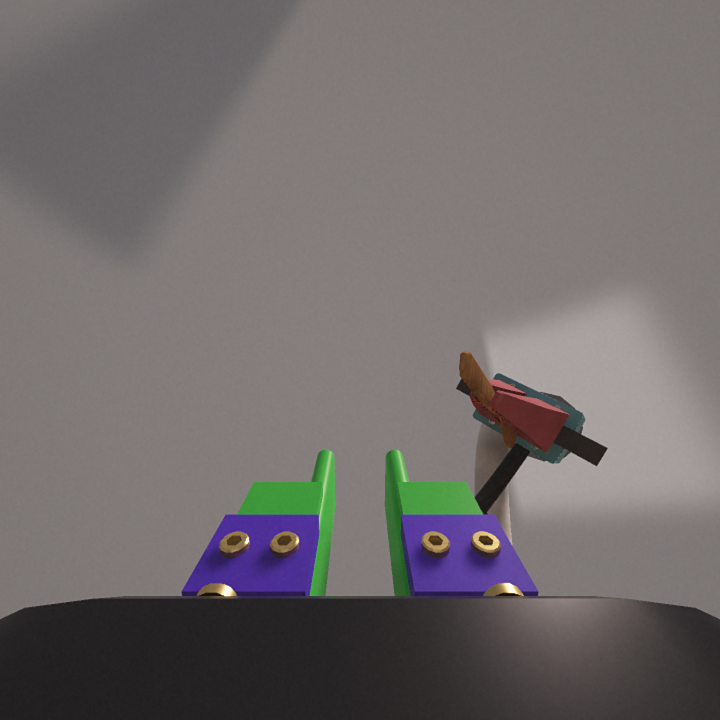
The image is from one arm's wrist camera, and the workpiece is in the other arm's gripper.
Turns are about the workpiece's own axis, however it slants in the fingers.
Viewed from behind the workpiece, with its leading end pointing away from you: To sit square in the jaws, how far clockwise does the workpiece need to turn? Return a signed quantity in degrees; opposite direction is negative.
-28

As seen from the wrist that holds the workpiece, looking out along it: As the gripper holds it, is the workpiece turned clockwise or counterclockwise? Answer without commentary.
Clockwise

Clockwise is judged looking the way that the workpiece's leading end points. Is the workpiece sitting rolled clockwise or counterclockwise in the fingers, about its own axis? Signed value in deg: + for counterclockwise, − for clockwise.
-28

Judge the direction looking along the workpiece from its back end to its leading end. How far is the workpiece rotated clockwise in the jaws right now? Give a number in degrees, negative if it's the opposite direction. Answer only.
+28
